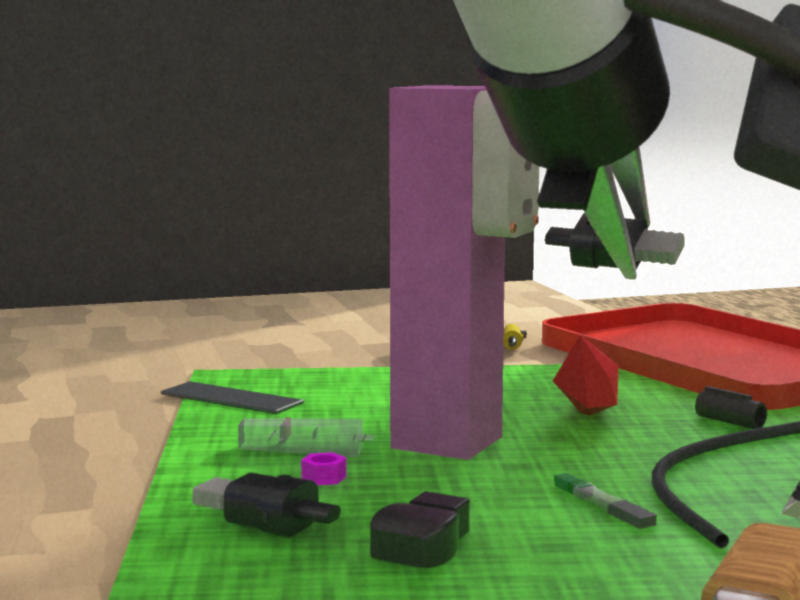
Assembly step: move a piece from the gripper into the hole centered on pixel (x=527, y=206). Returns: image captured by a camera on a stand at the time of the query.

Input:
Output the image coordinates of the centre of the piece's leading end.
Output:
(548, 235)
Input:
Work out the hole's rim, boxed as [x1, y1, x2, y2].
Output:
[522, 198, 532, 215]
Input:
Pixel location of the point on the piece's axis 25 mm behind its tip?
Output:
(596, 240)
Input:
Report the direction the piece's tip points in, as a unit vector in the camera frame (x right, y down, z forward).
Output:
[-0.89, -0.12, 0.44]
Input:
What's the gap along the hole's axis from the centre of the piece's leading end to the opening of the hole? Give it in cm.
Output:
1.20 cm
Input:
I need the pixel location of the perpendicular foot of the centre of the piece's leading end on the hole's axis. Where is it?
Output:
(550, 208)
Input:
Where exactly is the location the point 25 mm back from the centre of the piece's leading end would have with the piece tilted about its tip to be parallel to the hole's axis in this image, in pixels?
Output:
(596, 238)
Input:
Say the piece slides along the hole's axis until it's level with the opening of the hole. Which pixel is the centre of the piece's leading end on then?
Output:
(525, 234)
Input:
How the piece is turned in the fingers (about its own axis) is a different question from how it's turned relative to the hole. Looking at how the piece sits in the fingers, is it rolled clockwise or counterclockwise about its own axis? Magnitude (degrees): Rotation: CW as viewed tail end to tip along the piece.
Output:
23.9° clockwise
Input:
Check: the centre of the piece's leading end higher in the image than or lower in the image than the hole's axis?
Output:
Lower
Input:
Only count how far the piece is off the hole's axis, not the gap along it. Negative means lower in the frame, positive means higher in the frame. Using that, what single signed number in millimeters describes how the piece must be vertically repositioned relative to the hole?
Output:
+13.7 mm
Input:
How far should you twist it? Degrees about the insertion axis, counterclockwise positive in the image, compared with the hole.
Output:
-24.9
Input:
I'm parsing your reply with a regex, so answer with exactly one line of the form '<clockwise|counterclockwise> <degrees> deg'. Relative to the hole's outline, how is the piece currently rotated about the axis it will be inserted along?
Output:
counterclockwise 24.9 deg
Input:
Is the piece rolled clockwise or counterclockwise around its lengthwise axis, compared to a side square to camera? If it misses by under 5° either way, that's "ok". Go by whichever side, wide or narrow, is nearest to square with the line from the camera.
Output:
Counterclockwise
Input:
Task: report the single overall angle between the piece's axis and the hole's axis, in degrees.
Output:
2.0
